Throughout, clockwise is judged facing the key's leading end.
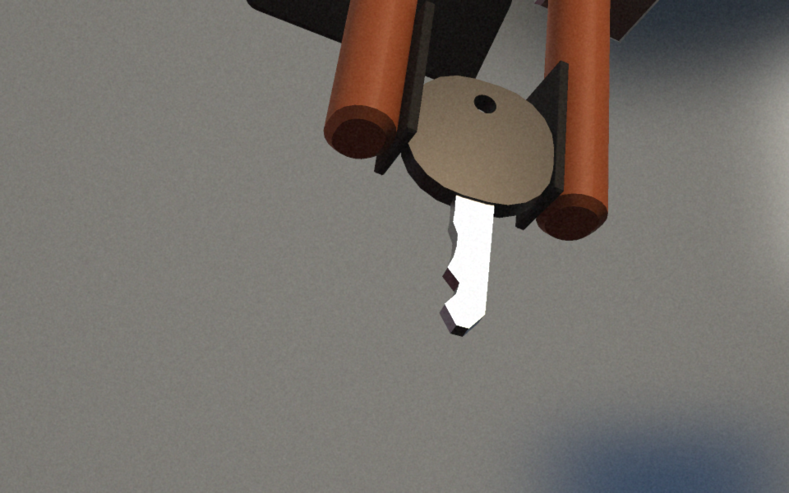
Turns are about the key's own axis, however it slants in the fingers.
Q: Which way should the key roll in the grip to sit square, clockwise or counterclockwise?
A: Clockwise
